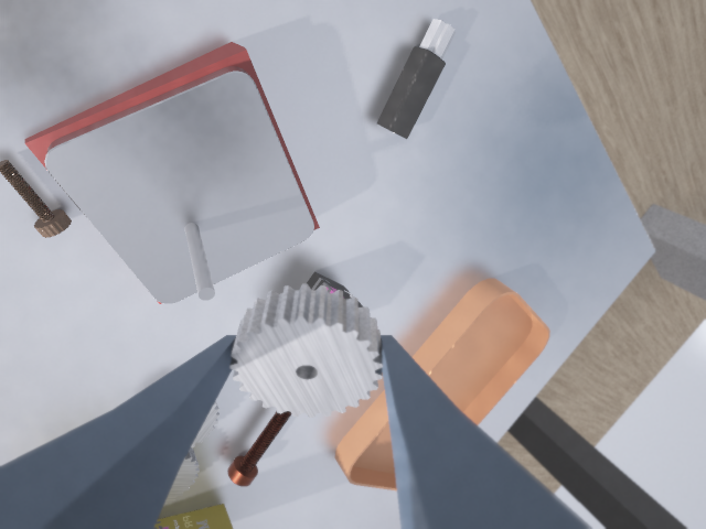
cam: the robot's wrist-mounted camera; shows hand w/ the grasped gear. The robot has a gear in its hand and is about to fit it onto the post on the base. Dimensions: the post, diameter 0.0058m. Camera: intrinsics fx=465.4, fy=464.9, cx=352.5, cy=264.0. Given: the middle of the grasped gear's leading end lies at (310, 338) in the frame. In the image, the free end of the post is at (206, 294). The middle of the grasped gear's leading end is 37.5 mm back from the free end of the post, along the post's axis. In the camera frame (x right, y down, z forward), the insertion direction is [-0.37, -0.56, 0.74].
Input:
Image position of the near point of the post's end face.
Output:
(204, 288)
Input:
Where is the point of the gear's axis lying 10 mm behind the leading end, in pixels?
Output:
(307, 362)
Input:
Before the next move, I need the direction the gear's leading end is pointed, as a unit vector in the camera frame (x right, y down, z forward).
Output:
[0.00, -0.61, 0.80]
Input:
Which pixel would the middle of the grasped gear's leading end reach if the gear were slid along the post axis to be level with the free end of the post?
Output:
(279, 269)
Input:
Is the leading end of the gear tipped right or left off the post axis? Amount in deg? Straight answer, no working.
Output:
21.7° right
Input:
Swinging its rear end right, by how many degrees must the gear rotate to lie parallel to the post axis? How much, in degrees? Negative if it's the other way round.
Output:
21.7
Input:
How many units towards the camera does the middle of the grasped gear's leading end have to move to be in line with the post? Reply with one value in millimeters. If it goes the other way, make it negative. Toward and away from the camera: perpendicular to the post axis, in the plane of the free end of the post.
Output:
-0.2
